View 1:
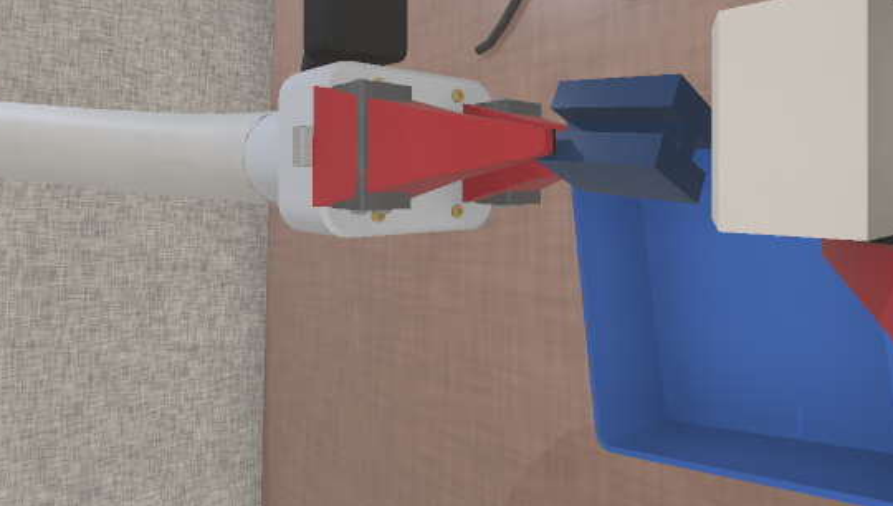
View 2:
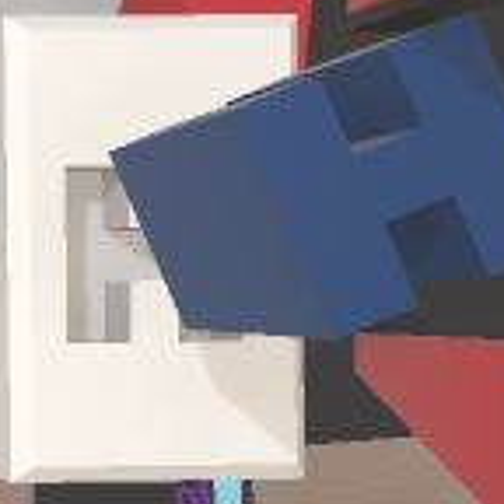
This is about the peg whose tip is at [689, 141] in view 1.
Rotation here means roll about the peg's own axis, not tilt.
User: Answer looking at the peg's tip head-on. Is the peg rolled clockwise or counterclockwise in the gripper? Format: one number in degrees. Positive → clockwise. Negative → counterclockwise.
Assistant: 22

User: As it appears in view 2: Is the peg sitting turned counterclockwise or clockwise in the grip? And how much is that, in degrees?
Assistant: 22 deg counterclockwise

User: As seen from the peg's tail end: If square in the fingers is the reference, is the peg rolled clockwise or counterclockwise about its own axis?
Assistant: counterclockwise

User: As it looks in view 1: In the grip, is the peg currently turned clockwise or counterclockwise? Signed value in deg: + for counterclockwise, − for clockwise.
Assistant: -22
